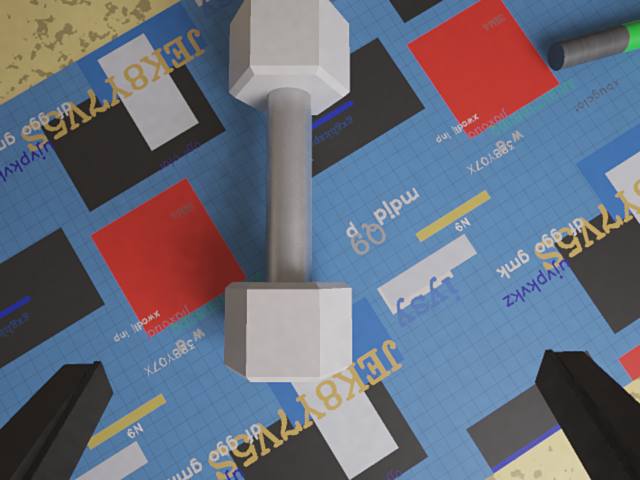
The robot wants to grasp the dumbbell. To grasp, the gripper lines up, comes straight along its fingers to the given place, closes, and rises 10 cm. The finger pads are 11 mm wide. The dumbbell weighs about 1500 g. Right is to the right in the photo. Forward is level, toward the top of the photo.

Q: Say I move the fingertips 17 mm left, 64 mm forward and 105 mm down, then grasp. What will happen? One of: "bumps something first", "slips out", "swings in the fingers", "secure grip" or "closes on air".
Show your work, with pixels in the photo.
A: Open fingertips: (186, 197) and (391, 192)
Their height above the table: 40 mm
Way in: clear.
The fingers overlap it by 4 mm from their tips.
They meet a corner or a slope.
That's too steep for friction to hold.
Answer: slips out

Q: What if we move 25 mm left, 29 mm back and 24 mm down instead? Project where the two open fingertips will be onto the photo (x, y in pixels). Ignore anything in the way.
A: (61, 459) and (415, 450)

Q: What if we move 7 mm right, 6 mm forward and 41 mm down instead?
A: (191, 330) and (495, 322)

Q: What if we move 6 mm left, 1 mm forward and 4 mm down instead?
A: (93, 367) and (505, 357)

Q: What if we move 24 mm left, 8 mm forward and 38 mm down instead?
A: (95, 324) and (406, 316)

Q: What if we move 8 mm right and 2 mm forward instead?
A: (142, 367) and (572, 356)

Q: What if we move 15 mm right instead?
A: (171, 377) and (602, 366)

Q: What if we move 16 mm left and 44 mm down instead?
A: (125, 346) and (425, 338)

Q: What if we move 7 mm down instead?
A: (122, 369) and (524, 359)
